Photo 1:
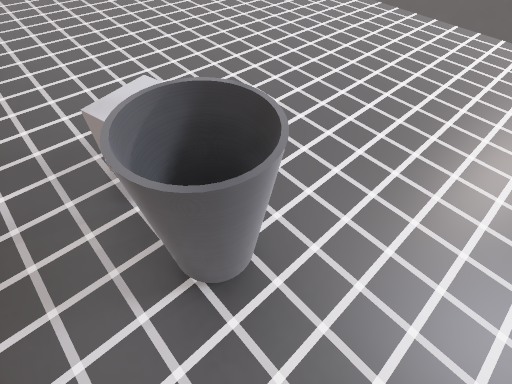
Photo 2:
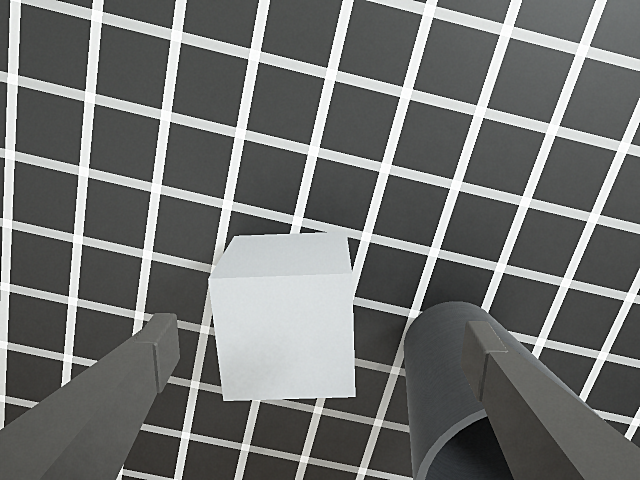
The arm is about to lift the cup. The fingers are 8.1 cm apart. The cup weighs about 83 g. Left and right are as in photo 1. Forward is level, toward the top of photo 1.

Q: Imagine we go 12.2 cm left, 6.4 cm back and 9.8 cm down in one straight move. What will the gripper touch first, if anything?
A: Nothing
